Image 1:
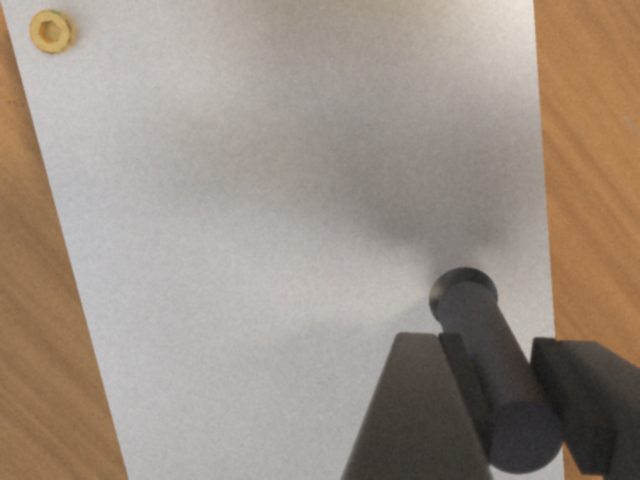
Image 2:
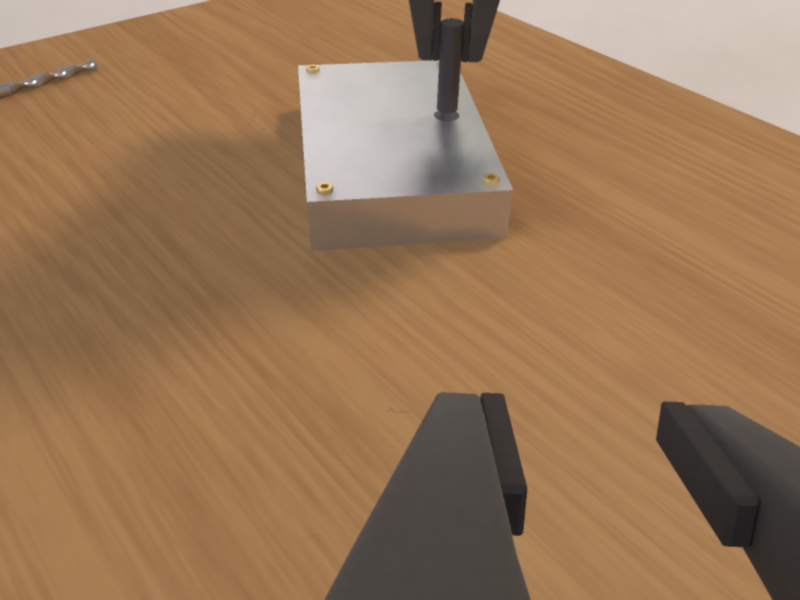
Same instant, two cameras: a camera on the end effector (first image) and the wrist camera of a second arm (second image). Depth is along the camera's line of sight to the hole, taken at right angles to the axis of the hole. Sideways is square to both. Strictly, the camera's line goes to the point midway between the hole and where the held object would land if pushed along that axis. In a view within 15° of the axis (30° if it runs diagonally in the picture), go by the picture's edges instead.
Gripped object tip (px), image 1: (466, 308)
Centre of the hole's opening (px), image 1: (463, 299)
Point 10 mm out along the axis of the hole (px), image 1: (476, 330)
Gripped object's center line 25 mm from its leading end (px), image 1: (508, 409)
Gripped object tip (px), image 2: (447, 108)
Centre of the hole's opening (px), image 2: (446, 115)
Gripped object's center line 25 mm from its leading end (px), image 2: (451, 37)
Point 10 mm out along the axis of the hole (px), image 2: (448, 88)
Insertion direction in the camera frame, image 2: [-0.02, 0.76, 0.65]
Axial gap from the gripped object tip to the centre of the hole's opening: 2.6 mm
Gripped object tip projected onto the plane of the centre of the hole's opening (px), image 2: (446, 115)
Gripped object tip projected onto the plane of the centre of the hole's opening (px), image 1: (463, 301)
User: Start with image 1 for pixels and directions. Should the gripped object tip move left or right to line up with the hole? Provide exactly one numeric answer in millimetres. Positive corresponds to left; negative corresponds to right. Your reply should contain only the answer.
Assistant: -0.1
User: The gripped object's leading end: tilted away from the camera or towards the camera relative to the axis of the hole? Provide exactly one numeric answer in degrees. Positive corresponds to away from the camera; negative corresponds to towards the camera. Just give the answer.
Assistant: 0.0
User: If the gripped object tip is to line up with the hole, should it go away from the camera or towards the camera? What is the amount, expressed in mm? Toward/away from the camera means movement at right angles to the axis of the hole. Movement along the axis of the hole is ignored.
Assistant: Towards, 0.2 mm
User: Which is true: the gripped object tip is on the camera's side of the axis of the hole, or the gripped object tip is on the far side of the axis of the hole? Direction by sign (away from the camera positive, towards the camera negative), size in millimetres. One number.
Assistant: 0.2
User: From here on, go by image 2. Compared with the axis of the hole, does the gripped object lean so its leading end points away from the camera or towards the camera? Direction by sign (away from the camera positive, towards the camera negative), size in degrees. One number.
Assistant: 0.0
